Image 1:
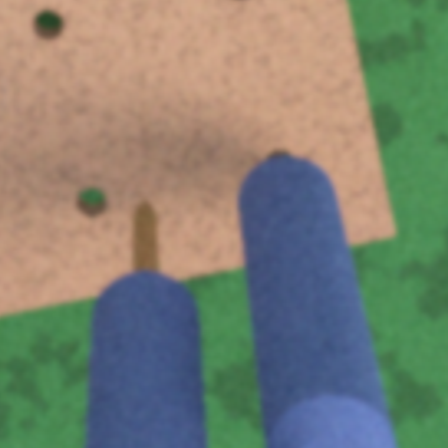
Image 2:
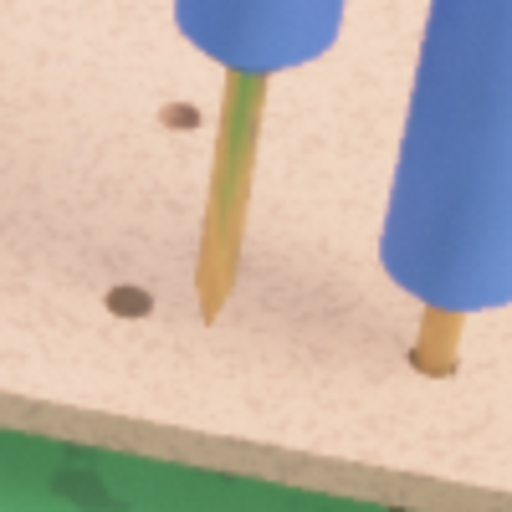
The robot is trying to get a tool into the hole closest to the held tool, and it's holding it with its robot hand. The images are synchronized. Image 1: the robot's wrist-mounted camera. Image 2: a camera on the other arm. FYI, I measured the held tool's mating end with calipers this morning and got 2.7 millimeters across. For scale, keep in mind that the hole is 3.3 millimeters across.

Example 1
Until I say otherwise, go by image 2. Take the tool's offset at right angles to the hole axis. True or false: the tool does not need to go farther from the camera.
False
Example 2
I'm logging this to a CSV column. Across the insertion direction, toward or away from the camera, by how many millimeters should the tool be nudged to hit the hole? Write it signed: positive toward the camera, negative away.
-1.3
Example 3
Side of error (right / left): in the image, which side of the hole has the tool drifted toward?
Right
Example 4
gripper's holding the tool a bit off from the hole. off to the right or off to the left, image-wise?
to the right
